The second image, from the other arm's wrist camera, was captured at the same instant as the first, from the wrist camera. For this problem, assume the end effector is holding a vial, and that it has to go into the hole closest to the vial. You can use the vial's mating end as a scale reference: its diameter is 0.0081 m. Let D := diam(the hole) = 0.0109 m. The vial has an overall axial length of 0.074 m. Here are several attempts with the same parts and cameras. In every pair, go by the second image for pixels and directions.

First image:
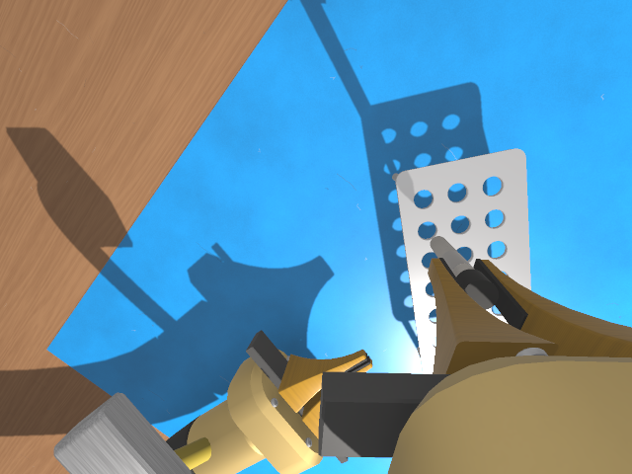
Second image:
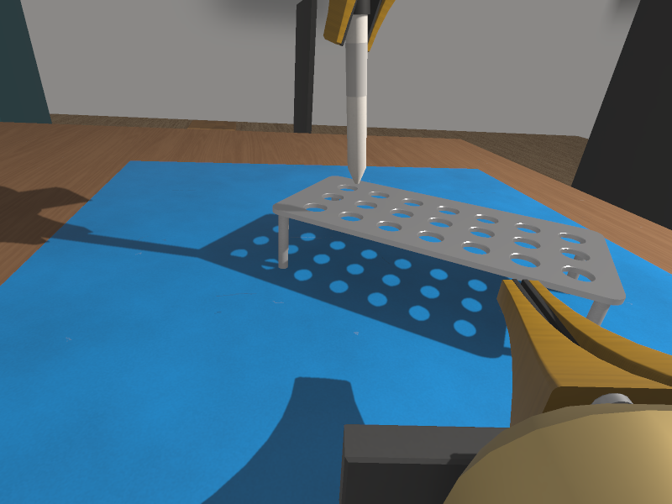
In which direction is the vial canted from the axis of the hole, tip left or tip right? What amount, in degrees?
right, 6°
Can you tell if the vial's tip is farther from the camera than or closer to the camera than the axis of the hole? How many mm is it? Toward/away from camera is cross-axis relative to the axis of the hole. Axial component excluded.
closer, 0.7 mm
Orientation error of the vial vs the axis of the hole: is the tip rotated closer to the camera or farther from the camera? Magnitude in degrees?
farther, 4°
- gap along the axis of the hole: 16.3 mm

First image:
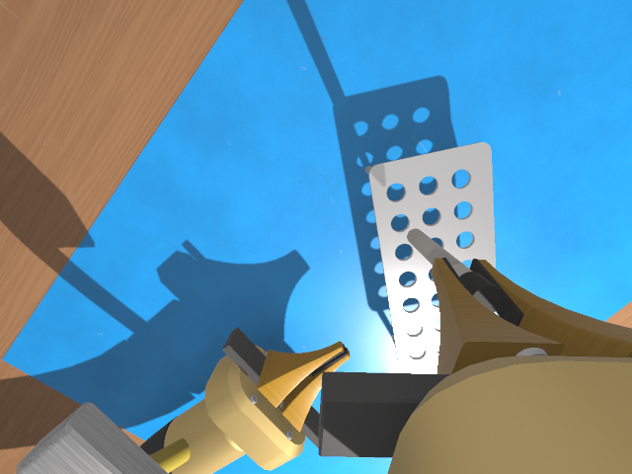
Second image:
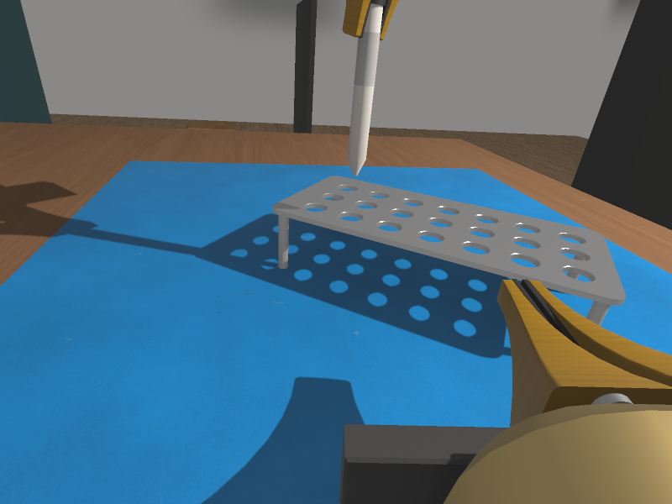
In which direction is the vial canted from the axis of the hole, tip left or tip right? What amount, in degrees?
0°
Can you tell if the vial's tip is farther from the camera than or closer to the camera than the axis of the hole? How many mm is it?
0.0 mm
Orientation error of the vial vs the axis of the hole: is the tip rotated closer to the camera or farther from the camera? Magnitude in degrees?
0°
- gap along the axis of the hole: 19.7 mm

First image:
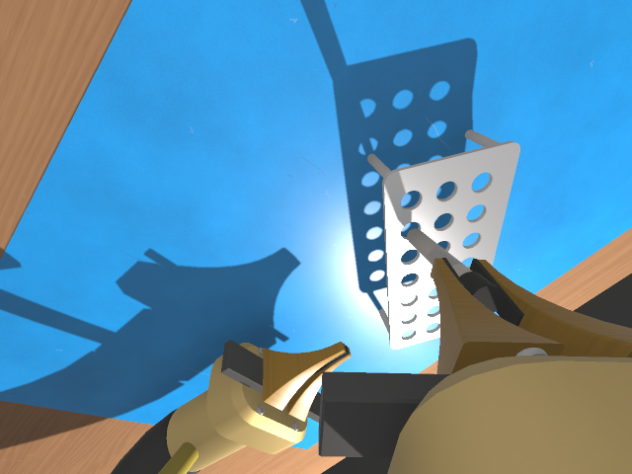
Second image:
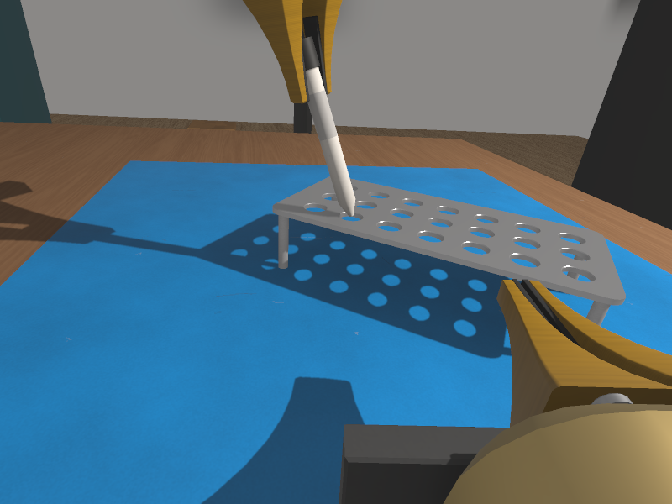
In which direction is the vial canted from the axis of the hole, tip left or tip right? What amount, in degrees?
right, 21°
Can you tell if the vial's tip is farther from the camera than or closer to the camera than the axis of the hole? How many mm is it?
closer, 0.6 mm
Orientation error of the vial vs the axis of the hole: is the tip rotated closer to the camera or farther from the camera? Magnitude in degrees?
closer, 1°
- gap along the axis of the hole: 0.5 mm

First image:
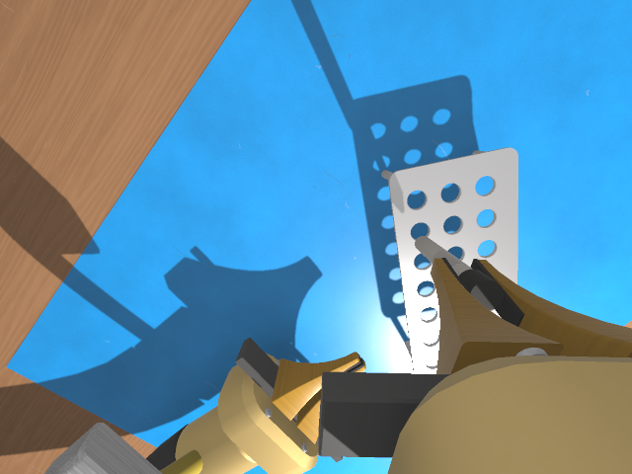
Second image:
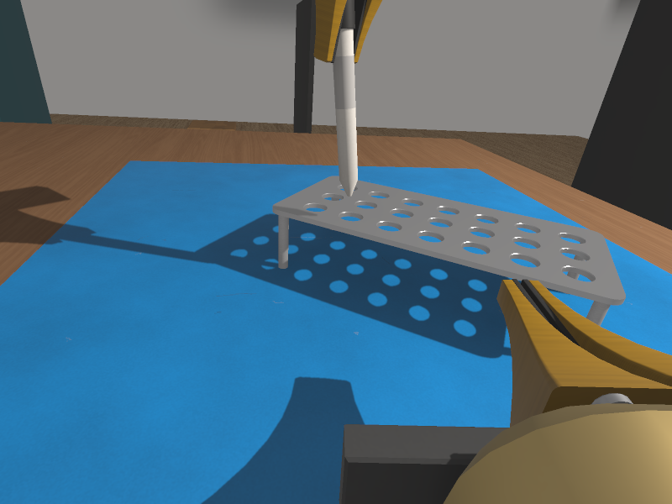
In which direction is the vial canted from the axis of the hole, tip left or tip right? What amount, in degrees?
right, 8°
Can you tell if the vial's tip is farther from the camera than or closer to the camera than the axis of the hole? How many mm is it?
closer, 4.5 mm
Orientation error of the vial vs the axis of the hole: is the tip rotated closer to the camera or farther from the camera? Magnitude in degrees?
0°
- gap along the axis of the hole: 11.5 mm

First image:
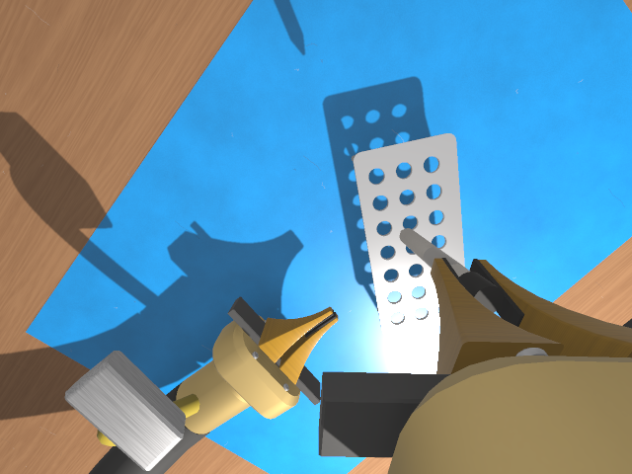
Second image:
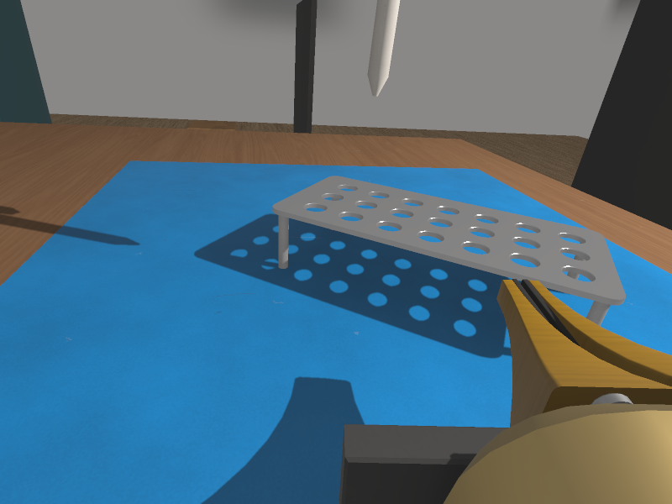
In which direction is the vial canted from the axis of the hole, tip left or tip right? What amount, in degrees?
left, 2°
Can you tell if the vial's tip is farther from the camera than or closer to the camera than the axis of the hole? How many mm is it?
closer, 3.3 mm
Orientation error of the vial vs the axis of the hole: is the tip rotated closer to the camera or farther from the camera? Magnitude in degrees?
closer, 2°
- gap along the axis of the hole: 53.1 mm
